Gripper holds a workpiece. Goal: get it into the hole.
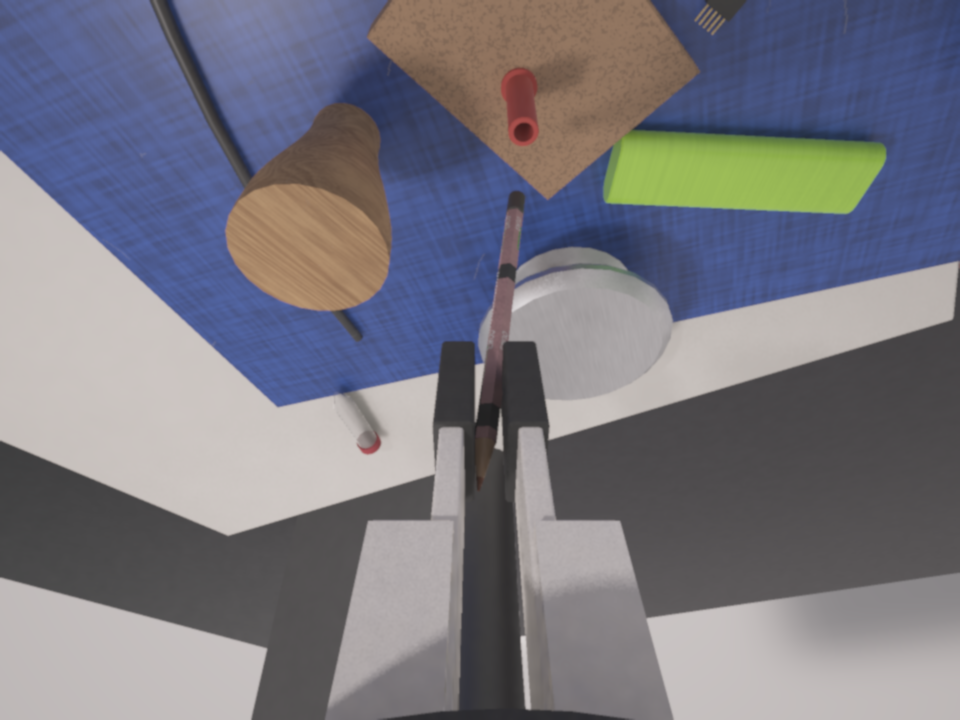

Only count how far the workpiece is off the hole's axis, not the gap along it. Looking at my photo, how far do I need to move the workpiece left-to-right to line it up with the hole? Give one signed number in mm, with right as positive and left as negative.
+5 mm

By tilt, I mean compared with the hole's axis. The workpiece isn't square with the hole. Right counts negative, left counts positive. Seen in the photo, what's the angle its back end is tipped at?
7°

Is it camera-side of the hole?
No.
